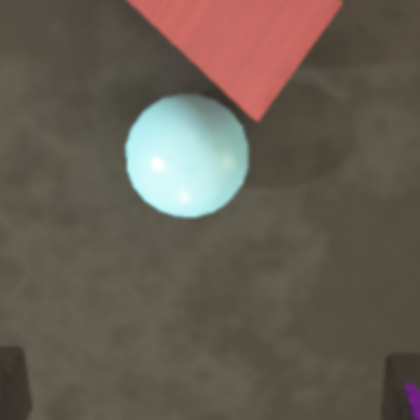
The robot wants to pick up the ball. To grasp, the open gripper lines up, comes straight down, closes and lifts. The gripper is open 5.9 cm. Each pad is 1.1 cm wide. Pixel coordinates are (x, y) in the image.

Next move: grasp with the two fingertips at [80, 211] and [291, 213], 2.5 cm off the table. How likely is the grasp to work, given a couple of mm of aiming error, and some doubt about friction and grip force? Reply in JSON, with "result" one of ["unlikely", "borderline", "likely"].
{"result": "borderline"}
